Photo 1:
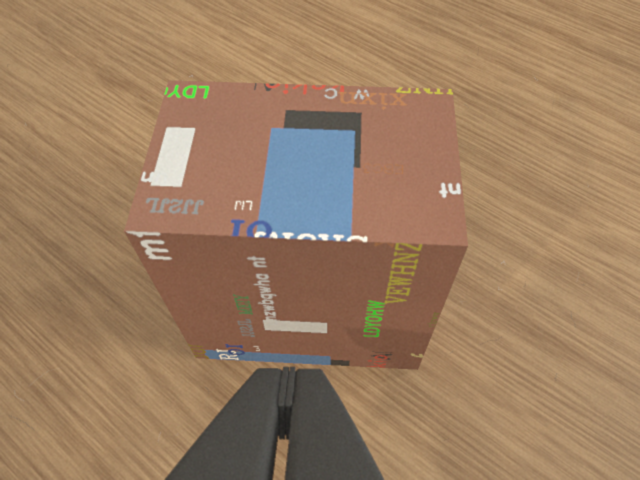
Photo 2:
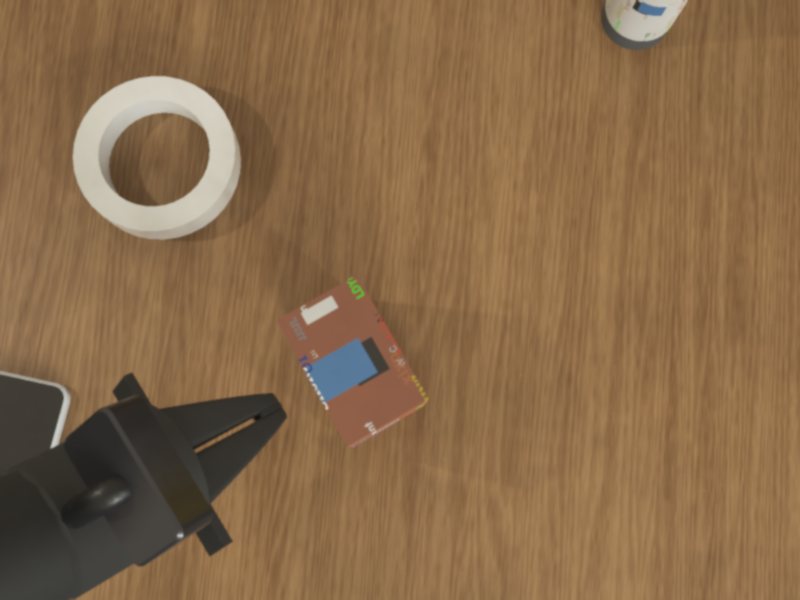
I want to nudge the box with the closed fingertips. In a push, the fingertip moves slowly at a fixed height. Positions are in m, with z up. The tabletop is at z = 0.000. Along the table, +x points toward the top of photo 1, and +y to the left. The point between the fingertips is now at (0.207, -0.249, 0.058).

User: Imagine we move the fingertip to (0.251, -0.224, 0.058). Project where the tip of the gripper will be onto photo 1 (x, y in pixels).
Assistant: (212, 242)

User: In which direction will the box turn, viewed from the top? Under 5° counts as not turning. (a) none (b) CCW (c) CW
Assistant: c

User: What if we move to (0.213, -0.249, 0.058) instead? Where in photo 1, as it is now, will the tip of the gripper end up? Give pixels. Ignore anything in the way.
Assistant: (289, 359)

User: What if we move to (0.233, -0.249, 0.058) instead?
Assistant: (292, 295)
